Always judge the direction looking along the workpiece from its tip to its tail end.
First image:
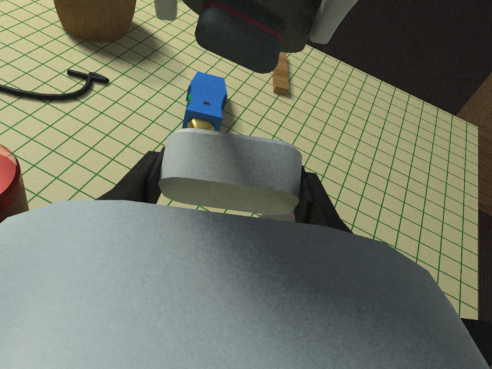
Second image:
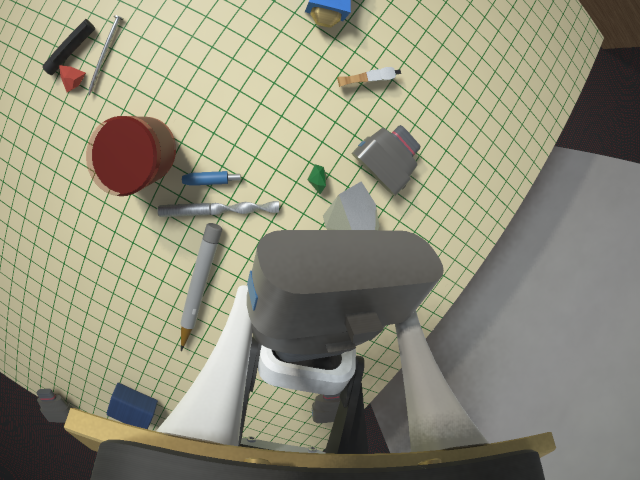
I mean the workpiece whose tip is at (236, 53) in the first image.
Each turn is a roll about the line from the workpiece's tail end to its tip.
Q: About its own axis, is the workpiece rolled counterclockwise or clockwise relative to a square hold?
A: Clockwise

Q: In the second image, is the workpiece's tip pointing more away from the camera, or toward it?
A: Away

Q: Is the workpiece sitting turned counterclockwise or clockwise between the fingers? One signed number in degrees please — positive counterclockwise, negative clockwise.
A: -18.4
